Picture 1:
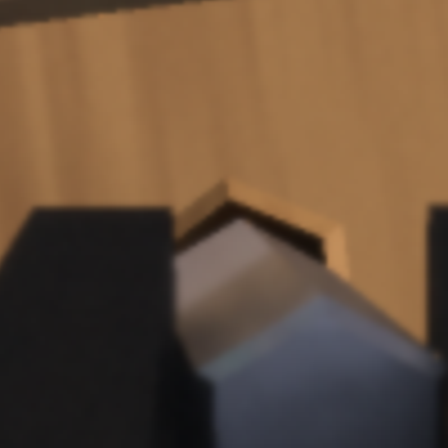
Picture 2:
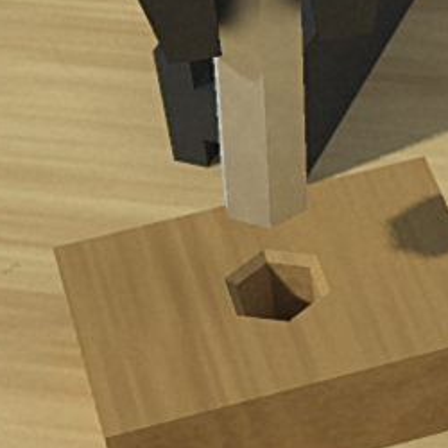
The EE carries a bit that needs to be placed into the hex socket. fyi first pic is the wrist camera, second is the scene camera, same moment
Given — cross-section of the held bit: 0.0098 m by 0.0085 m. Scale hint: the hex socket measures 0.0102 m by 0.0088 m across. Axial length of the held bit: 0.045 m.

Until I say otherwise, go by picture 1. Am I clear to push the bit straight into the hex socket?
No. Tilt the bit's rear end 5° left, pivoting on its tip. Turn it 7° counterclockwise, as seen from its rear end. Then guide it straight in.

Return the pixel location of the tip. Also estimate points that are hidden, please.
(241, 325)

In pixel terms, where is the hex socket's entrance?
(242, 301)

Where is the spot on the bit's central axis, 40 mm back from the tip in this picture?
(315, 428)

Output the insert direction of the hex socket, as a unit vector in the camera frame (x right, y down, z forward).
[0.03, 0.04, 1.00]

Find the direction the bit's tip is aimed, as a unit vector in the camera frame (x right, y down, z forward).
[-0.05, 0.04, 1.00]

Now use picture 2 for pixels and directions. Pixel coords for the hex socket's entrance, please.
(276, 285)

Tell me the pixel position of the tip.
(265, 202)

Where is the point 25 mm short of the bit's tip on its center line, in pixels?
(255, 14)

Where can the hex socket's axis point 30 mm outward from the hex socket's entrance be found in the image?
(244, 77)

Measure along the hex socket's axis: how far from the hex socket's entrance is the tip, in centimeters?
1.3 cm

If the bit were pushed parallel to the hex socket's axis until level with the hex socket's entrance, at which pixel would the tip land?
(278, 284)

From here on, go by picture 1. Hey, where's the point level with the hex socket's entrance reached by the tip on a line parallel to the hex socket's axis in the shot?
(245, 300)
